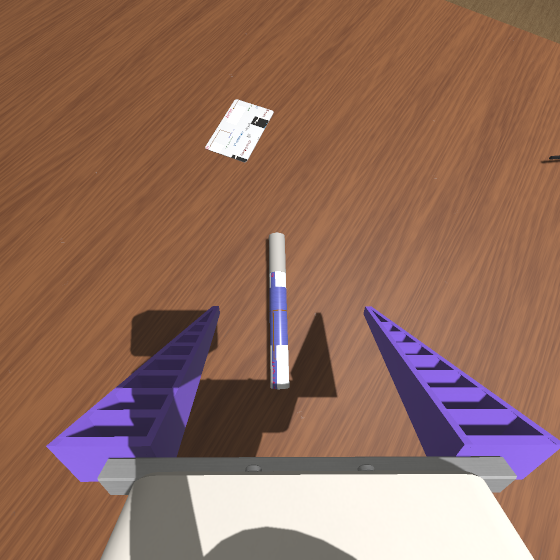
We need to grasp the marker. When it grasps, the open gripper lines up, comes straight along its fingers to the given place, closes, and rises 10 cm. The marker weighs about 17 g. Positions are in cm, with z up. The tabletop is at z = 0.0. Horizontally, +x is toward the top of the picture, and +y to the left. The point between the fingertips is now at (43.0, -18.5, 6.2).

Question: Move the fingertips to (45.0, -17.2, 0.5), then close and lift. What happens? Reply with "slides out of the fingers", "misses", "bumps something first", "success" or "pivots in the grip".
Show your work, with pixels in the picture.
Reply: Open fingertips: (222, 297) and (326, 297)
Their height above the table: 0.5 cm
Way in: clear.
The fingers overlap it by 1.8 cm from their tips.
Width at the pads: 1.5 cm
Once gripped, the pads press on it head-on.
Weight: about 17 g
Center of mass: (278, 304)
The pads can hold that.
Answer: success

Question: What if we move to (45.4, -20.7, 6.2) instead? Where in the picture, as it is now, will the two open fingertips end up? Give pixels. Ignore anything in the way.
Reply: (253, 275) and (391, 276)

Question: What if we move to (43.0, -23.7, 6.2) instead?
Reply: (296, 309) and (439, 310)

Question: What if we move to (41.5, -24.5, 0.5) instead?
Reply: (300, 335) and (408, 335)

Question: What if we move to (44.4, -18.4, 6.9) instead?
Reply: (217, 287) and (365, 287)

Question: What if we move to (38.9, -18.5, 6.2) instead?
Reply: (214, 374) and (370, 374)

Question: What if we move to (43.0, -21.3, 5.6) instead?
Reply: (261, 311) and (400, 311)
